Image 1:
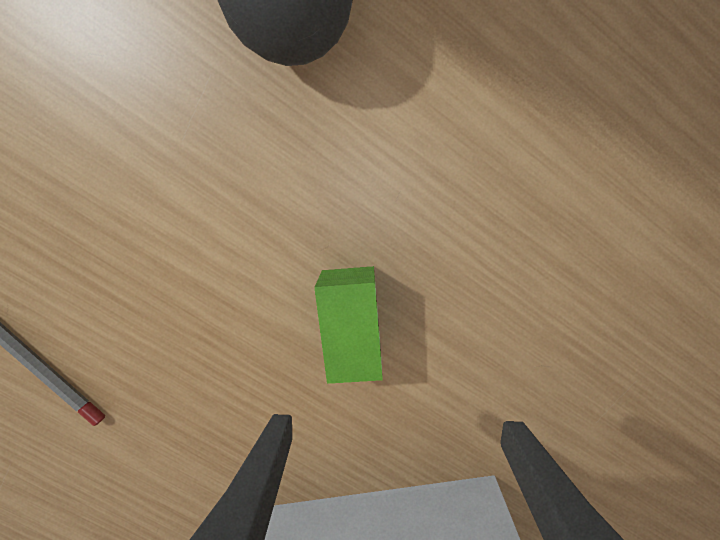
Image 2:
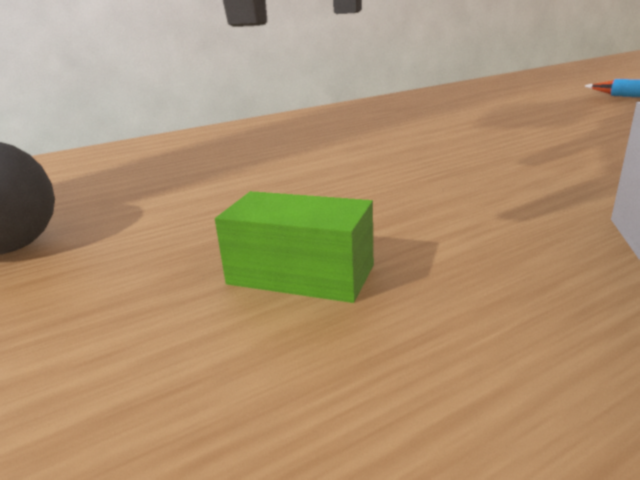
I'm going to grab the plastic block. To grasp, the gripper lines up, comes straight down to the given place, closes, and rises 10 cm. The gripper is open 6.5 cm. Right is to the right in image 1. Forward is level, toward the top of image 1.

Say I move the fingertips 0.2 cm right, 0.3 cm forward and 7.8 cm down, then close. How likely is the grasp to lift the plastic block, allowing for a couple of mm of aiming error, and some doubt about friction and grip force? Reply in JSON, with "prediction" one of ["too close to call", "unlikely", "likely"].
{"prediction": "too close to call"}

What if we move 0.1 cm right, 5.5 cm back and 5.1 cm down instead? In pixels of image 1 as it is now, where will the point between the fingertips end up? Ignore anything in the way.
(388, 449)

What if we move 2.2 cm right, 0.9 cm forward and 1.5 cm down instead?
(458, 378)
